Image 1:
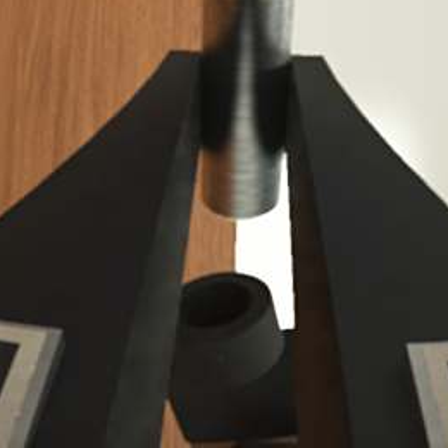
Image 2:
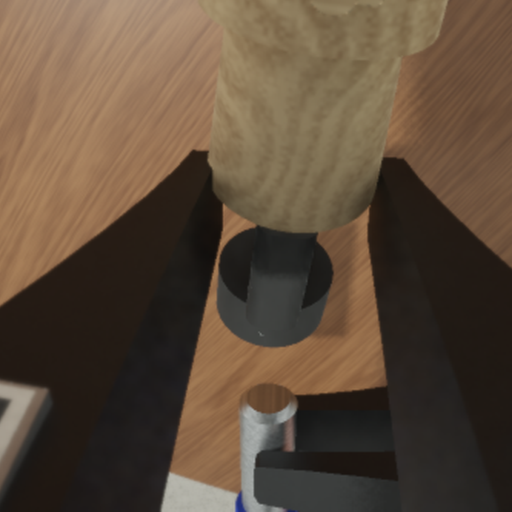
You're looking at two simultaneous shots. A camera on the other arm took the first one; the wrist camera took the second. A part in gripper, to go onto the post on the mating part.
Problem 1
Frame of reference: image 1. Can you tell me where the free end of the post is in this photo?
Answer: (240, 204)

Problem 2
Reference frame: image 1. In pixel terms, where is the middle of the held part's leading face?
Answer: (214, 304)

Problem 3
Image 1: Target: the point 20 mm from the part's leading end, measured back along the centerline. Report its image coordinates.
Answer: (234, 369)

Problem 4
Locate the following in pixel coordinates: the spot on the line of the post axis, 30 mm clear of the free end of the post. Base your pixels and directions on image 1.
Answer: (235, 314)

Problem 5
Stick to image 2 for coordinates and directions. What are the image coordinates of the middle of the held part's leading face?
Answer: (270, 303)

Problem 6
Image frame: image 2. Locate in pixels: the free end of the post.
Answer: (268, 398)

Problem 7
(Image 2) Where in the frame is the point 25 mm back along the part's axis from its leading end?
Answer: (282, 229)

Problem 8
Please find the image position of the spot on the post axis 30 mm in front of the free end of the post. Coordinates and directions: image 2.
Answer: (269, 307)

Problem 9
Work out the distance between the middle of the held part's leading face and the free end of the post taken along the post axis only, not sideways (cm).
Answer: 2.75

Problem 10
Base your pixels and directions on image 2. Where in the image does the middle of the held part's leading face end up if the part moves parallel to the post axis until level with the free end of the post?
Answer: (268, 385)

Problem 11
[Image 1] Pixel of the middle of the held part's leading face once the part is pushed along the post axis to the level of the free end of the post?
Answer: (216, 201)

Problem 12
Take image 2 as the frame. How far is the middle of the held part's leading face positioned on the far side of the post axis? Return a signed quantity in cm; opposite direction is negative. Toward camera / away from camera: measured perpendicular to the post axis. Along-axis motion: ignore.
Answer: 0.46

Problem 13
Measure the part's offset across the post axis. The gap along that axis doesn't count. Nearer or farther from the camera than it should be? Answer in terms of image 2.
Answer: farther

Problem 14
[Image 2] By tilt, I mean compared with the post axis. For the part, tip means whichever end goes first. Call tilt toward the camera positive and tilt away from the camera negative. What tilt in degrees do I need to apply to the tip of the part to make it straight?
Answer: +15°

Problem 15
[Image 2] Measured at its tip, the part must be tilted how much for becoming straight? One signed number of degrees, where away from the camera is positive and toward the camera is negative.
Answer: -15°

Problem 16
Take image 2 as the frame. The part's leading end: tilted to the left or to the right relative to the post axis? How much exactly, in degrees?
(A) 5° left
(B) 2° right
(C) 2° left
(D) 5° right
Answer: A

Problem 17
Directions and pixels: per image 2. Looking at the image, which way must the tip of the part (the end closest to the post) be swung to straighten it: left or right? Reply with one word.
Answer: right

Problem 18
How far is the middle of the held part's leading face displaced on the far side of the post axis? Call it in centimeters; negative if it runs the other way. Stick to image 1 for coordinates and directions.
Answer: 0.05
